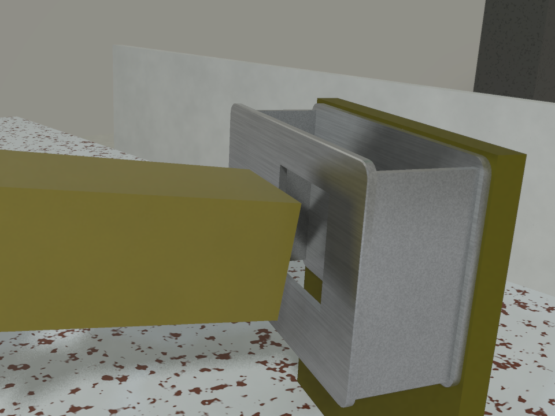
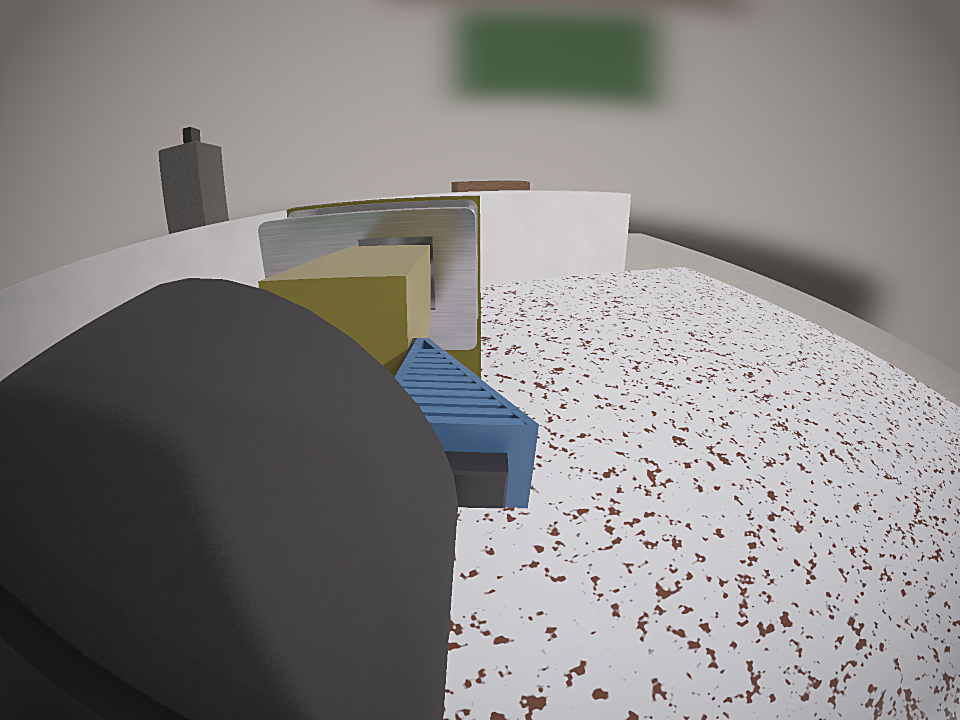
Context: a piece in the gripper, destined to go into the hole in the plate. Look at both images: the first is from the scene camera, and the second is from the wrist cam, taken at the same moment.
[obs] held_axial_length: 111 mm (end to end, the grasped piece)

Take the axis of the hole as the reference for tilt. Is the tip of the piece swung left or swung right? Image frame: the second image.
It's swung left.
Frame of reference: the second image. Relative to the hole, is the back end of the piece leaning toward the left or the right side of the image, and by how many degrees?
Toward the right side, 4.2 degrees
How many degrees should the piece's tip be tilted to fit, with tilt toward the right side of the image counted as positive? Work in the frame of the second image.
4.2°
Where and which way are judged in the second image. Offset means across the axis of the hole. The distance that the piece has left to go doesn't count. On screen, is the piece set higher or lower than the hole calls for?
lower
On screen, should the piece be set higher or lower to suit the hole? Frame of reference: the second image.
higher
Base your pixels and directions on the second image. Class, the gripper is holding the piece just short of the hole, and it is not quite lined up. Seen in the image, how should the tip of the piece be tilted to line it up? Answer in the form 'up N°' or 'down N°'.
up 7.5°
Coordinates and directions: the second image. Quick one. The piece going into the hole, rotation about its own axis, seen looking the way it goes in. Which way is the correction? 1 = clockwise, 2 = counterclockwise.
2
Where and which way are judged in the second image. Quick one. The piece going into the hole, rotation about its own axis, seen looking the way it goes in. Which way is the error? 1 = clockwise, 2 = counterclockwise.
1
